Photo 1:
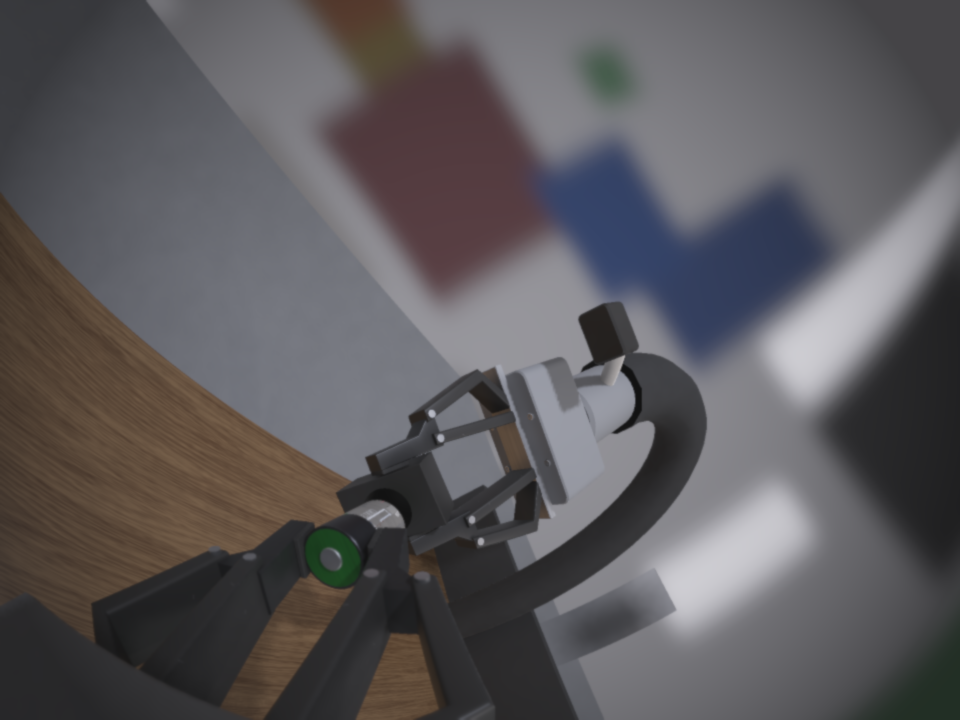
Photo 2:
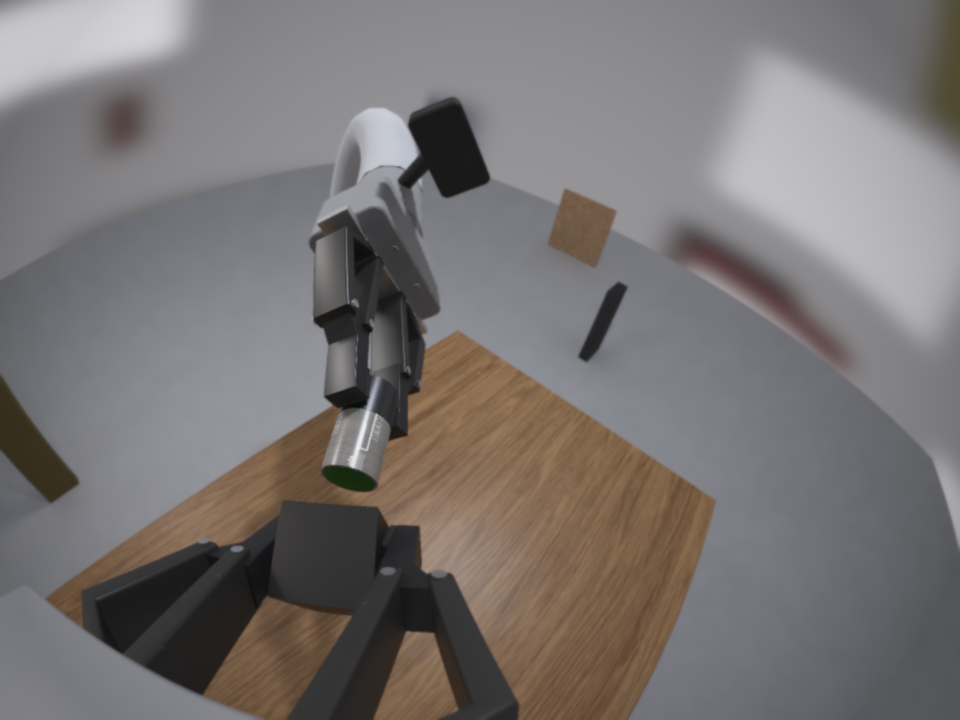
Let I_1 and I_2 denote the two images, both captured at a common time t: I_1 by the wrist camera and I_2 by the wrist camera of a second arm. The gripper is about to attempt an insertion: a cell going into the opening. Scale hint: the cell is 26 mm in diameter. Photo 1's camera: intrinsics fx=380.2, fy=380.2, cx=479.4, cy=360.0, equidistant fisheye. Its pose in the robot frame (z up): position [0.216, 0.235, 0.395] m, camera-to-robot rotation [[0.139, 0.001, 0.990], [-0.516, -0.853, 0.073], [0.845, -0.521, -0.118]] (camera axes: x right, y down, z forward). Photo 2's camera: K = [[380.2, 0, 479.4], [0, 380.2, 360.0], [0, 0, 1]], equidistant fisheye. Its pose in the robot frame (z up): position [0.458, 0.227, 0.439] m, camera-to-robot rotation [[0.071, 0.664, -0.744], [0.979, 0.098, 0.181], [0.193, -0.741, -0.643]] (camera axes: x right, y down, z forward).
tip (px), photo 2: (348, 479)
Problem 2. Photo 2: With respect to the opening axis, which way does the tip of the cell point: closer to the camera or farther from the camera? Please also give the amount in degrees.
closer, 0.3°
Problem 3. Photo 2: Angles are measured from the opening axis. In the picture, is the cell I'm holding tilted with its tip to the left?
Yes
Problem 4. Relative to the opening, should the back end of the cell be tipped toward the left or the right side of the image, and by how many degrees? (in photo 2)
Toward the left side, 6.6 degrees
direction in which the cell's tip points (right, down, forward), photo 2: [-0.06, 0.72, -0.69]
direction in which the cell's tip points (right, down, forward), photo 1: [0.11, 0.15, 0.98]
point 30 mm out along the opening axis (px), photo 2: (353, 463)
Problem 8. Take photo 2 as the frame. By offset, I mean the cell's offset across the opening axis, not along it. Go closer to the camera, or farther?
Farther.
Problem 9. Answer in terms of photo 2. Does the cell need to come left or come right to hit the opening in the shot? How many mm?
Right, 1 mm
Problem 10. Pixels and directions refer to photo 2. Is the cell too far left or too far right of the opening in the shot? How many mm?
Left, 1 mm
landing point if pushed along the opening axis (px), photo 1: (390, 512)
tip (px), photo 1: (379, 525)
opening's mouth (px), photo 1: (387, 512)
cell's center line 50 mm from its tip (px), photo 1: (331, 558)
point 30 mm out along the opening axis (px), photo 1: (370, 532)
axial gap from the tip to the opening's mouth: 21 mm
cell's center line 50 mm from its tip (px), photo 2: (373, 391)
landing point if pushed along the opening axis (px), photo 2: (343, 525)
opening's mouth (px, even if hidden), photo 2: (346, 526)
